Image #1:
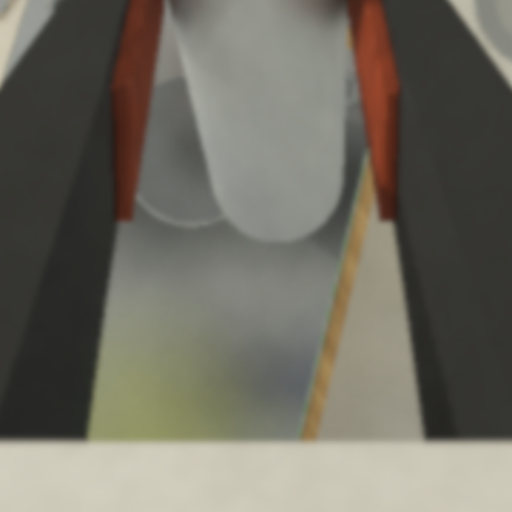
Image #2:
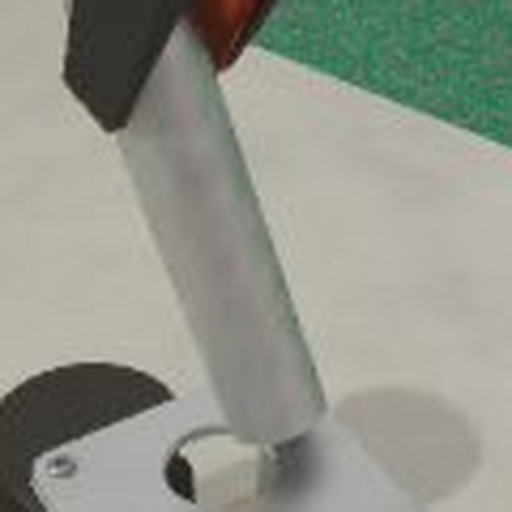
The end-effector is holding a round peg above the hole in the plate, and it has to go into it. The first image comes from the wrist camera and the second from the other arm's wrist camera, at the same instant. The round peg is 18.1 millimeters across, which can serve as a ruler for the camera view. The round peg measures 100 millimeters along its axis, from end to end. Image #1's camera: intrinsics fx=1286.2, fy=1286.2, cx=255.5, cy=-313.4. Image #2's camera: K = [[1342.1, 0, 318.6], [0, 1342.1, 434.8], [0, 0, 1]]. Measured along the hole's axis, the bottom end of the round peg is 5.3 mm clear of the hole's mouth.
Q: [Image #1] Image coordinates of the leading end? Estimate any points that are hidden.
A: [277, 173]
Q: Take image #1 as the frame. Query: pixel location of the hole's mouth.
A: [192, 149]
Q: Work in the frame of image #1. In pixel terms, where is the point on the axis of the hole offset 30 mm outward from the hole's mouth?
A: [180, 164]
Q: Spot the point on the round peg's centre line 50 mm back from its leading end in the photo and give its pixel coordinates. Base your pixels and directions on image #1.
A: [262, 30]
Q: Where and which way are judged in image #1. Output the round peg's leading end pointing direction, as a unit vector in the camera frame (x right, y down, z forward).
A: [0.04, 0.61, 0.79]
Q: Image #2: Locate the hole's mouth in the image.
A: [220, 465]
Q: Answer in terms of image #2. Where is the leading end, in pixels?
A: [277, 415]
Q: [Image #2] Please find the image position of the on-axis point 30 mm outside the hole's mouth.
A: [213, 336]
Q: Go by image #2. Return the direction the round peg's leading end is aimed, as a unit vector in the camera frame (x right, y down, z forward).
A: [0.28, 0.80, 0.53]
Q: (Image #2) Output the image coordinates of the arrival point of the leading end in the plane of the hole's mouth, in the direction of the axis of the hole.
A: [278, 436]
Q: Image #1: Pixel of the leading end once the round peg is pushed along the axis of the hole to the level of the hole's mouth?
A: [276, 170]
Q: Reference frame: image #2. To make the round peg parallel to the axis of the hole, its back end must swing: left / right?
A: right
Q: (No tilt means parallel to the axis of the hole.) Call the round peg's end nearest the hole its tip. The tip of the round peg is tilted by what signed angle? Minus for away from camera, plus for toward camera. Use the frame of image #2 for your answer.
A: +13°
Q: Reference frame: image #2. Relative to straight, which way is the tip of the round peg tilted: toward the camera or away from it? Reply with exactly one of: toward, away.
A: toward
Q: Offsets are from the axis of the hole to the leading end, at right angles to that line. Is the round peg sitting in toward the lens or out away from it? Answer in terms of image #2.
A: out
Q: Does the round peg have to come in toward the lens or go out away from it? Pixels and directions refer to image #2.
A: in
